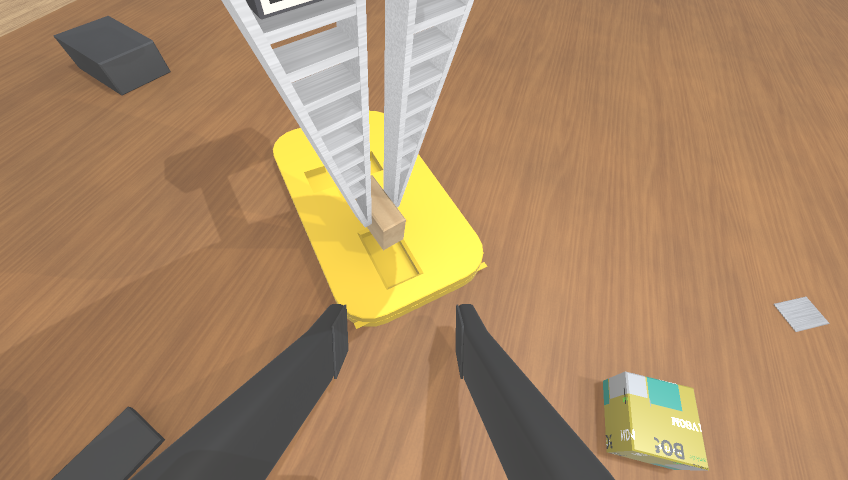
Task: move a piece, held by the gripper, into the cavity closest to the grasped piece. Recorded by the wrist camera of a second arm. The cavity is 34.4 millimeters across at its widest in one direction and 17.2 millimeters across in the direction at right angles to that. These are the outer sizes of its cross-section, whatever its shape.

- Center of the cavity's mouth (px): [389, 252]
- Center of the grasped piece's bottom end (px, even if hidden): [377, 223]
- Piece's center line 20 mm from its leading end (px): [377, 202]
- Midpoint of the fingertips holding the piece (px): [377, 211]
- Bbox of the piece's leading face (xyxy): [355, 199, 401, 249]
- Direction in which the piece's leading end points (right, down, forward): [-0.12, 0.45, 0.88]
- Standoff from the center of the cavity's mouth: 8 mm
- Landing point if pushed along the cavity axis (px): [378, 233]
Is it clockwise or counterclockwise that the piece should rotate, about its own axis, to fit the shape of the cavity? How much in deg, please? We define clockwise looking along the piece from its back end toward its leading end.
Clockwise, 7°
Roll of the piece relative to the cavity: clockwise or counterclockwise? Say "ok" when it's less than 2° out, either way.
Counterclockwise
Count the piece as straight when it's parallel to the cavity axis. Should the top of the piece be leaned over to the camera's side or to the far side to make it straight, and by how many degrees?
To the far side, 6 degrees.
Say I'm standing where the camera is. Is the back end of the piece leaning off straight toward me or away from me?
Toward
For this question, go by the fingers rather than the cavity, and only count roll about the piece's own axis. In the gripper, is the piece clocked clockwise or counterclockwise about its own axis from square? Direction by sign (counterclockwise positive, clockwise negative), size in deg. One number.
-5
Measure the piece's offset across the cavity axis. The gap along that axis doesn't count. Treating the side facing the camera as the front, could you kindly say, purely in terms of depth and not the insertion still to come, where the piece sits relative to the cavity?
Behind it
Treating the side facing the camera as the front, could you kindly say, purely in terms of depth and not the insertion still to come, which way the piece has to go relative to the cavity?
Toward the front
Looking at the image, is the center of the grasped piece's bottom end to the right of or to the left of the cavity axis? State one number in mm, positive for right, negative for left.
-5
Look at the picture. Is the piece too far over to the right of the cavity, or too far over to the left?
left
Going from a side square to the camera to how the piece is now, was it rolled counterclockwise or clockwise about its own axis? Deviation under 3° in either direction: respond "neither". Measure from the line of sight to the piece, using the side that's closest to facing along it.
Counterclockwise
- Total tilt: 7°
